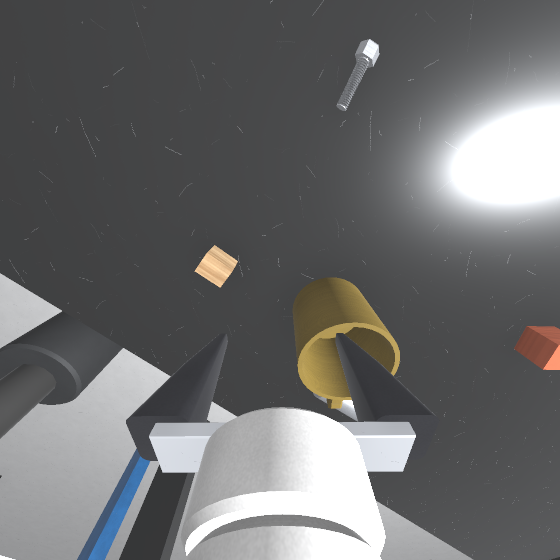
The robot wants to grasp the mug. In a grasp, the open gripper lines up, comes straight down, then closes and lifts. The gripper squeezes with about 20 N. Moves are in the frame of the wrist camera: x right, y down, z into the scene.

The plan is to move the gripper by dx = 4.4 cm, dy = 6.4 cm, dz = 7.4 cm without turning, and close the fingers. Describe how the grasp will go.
It's held firmly, and lifts cleanly.

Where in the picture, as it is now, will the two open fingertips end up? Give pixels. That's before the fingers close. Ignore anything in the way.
[288, 383] and [361, 382]

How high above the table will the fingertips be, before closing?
3.6 cm

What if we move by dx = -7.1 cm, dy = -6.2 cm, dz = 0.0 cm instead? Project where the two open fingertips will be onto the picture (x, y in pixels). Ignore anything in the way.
[121, 245] and [229, 244]

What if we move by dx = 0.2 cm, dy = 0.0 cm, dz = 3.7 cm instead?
[240, 326] and [327, 326]

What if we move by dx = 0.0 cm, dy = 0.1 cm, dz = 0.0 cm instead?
[227, 338] and [335, 338]

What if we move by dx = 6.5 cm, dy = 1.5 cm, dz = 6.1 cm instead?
[310, 336] and [388, 336]

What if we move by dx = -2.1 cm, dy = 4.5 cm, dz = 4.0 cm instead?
[213, 378] and [299, 378]

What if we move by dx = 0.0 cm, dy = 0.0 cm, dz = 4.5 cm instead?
[239, 324] and [322, 324]

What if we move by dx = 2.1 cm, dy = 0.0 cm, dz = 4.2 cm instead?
[263, 325] and [348, 324]

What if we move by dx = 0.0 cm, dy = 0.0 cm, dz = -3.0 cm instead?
[214, 352] and [349, 351]
